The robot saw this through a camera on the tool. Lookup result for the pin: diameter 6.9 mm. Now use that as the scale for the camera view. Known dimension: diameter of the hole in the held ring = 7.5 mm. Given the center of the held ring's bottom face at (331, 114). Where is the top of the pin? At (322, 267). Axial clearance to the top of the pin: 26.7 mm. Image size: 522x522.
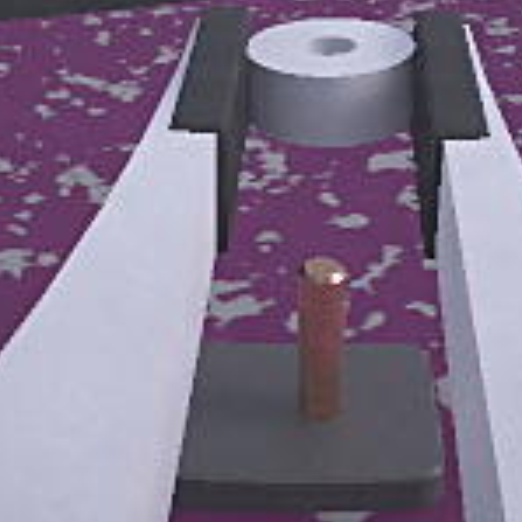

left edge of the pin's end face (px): (304, 266)
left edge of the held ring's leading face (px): (248, 114)
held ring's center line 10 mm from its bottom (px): (330, 50)
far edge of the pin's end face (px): (322, 257)
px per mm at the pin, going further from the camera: 3.6
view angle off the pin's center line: 55°
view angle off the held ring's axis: 66°
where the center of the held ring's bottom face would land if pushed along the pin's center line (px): (328, 265)
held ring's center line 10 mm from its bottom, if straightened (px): (332, 51)

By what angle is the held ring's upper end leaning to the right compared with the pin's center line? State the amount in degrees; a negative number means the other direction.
-2

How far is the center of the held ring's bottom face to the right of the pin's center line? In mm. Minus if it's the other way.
1.0

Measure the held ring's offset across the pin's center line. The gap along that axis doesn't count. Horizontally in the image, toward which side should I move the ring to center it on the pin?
The left.

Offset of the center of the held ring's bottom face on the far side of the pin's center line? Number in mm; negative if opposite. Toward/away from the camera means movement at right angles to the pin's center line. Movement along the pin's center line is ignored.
0.6

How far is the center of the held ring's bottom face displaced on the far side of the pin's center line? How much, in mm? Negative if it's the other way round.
0.6

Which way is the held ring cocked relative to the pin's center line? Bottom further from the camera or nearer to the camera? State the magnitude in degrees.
3° nearer
